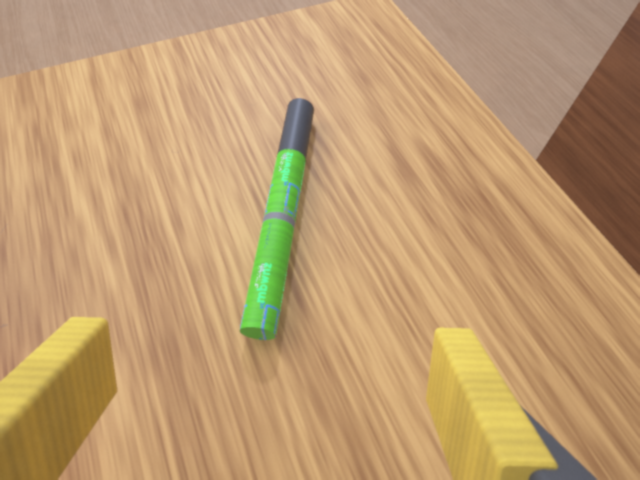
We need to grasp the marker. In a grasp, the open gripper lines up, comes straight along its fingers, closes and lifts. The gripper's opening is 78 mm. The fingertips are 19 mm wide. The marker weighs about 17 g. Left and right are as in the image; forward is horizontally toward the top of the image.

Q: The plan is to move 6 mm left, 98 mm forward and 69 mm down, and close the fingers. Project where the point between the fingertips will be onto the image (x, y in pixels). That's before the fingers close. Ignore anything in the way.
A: (280, 204)

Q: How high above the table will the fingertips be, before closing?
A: 14 mm

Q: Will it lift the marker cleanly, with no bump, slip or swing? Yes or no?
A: Yes

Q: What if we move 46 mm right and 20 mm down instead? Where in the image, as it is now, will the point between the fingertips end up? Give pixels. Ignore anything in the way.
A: (438, 381)

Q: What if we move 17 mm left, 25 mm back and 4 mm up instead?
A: (182, 473)

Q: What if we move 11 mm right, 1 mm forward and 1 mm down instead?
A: (317, 358)

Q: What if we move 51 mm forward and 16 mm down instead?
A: (283, 224)

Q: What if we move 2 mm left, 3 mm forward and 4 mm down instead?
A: (267, 352)

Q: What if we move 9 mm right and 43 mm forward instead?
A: (309, 217)

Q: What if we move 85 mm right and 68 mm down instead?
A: (508, 412)
